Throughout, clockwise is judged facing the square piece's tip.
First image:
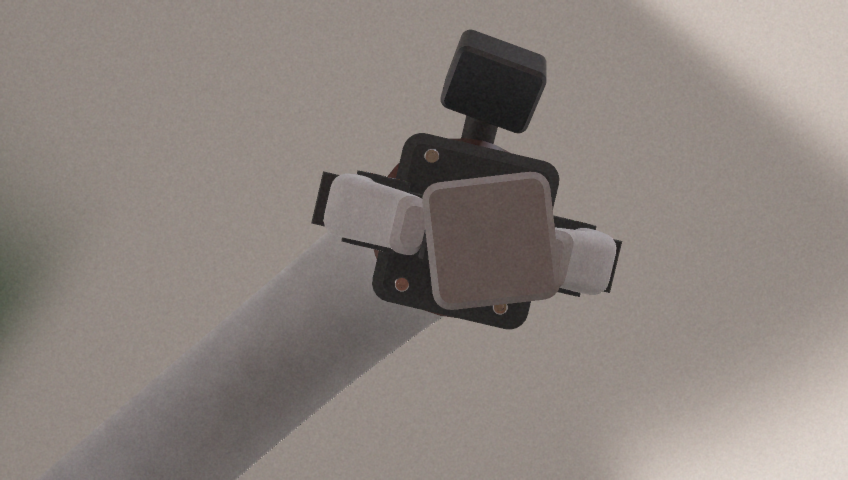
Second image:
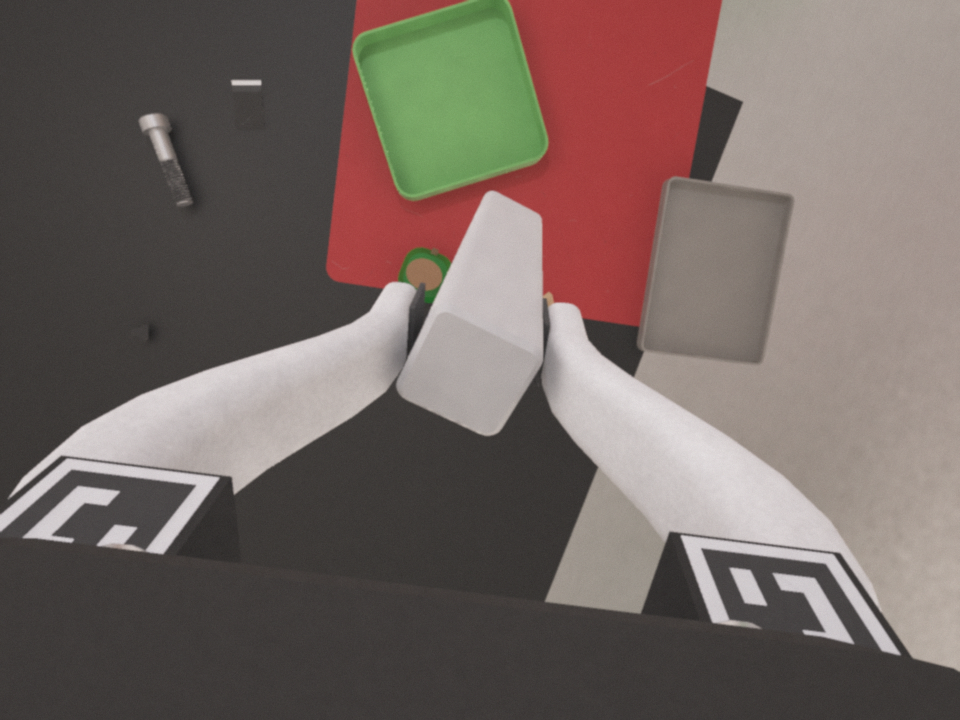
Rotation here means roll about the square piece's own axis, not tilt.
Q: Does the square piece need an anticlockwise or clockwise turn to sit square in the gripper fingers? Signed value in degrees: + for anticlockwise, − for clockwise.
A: -20
